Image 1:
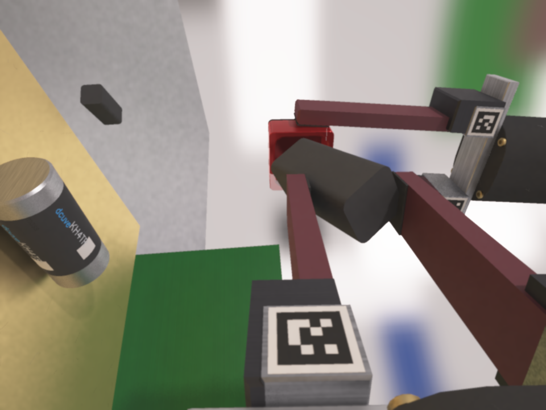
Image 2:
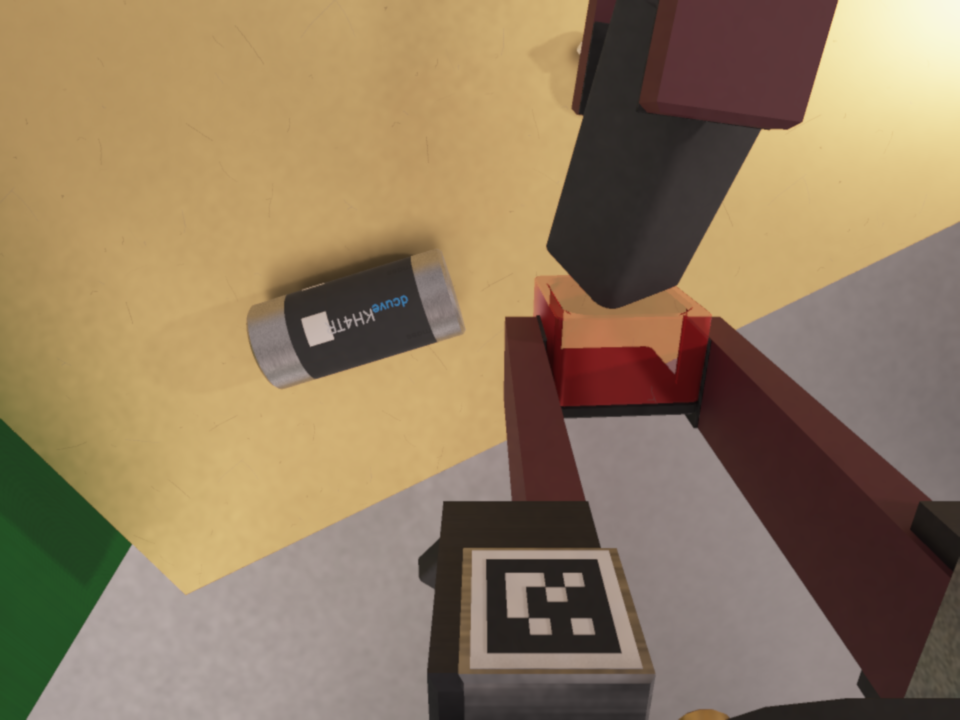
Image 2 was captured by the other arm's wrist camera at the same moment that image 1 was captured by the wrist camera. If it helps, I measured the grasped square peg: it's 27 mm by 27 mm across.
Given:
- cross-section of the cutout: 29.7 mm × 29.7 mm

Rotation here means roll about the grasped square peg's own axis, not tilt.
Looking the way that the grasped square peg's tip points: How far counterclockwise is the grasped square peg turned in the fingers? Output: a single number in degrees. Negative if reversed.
30.2

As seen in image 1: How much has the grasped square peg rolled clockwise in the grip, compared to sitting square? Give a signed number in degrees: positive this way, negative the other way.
-30.2

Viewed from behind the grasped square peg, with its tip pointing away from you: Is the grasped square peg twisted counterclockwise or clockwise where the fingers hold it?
Counterclockwise

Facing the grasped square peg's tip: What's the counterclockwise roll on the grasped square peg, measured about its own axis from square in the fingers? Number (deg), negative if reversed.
-30.2
